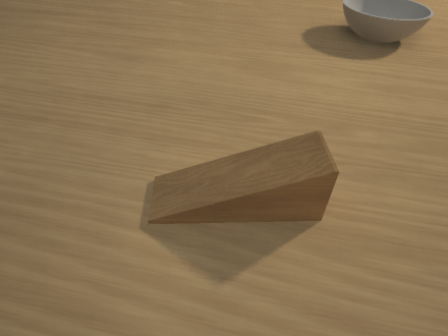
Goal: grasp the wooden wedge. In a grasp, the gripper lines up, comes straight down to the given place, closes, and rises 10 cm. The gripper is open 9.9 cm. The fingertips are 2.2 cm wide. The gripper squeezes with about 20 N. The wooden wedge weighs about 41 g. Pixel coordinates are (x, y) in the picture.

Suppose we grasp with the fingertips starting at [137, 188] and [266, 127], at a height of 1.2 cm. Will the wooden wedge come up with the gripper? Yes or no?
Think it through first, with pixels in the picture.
Way in: clear.
The fingers overlap it by 0.5 cm from their tips.
They meet a corner or a slope.
That's too steep for friction to hold.
Answer: No
